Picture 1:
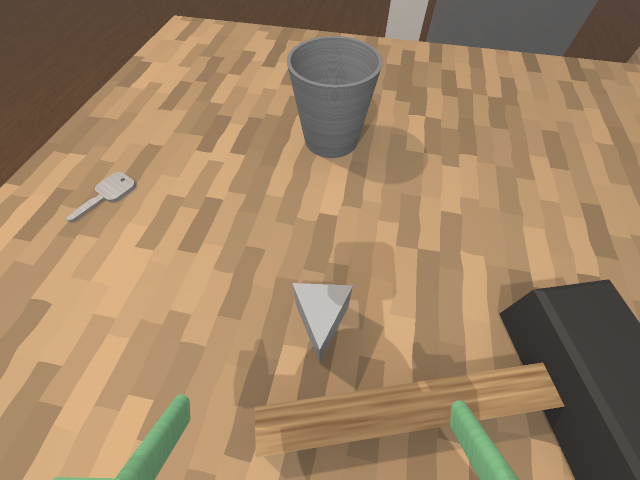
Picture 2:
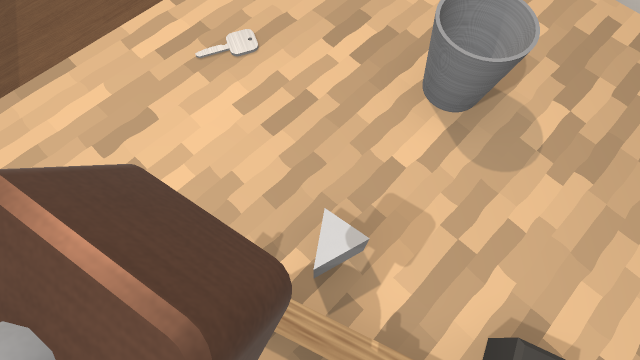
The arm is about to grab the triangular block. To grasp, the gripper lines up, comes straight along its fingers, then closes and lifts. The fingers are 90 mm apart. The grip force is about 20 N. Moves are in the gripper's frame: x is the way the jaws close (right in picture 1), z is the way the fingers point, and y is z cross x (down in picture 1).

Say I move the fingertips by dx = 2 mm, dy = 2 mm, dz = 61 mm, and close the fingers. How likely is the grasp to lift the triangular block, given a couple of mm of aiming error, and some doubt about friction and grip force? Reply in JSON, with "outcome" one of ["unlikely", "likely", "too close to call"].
{"outcome": "too close to call"}
